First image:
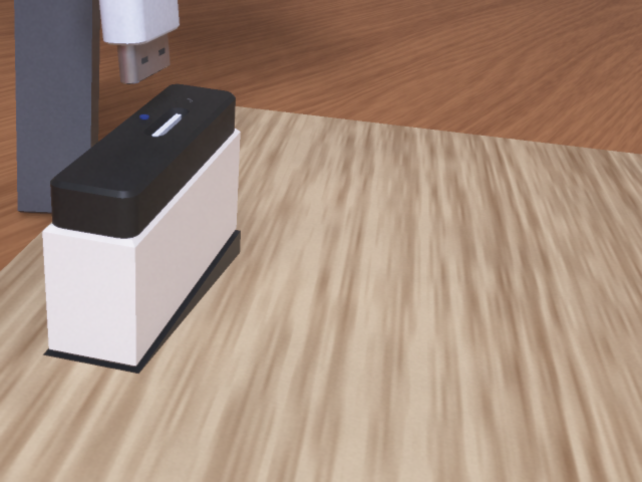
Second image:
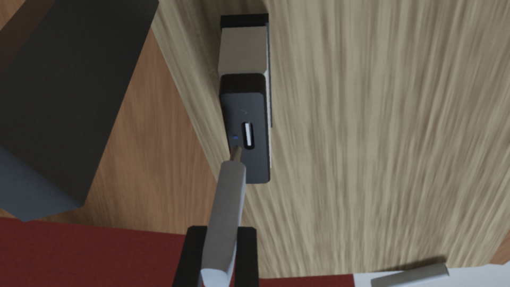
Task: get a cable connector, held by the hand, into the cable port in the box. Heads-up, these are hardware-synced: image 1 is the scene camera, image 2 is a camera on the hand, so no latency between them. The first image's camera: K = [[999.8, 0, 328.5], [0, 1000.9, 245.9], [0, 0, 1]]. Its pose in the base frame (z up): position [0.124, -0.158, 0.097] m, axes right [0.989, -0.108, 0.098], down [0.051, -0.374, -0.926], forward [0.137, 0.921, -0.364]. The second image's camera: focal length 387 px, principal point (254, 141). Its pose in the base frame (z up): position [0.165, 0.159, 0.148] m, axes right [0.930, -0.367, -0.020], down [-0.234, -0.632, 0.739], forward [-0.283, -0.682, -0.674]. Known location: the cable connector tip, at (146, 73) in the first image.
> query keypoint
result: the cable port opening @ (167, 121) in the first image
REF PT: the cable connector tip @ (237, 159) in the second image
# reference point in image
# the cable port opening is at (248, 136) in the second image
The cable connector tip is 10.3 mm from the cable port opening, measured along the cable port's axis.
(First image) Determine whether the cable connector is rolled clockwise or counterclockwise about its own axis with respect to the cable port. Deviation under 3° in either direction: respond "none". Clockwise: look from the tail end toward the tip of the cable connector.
Clockwise

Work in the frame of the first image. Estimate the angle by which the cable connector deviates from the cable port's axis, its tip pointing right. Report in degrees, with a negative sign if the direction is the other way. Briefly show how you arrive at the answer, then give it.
Tip at (146, 73)
10 mm back along its center line: (142, 25)
If it were straight, that would be at (146, 26)
The difference has a component of 4.2 px left
At about 4.97 px/mm, that's 4.2 / 4.97 = 0.8 mm
Its tail end leans asin(0.8 / 10) = 5° that way, so its tip points right
=> 5

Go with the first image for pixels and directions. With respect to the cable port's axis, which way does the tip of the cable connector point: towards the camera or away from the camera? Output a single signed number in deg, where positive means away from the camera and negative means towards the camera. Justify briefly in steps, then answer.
Tip at (146, 73)
10 mm back along its center line: (142, 25)
If it were straight, that would be at (146, 26)
The difference has a component of 0.9 px away from the camera
At about 1.28 px/mm, that's 0.9 / 1.28 = 0.7 mm
Its tail end leans asin(0.7 / 10) = 4° that way, so its tip points towards the camera
=> -4
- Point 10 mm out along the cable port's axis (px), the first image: (167, 76)
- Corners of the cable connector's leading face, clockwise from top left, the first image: (117, 83), (156, 63), (173, 64), (135, 84)
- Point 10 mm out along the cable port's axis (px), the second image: (247, 156)
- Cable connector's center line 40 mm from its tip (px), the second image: (219, 256)
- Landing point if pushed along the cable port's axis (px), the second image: (238, 138)
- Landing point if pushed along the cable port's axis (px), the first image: (146, 120)
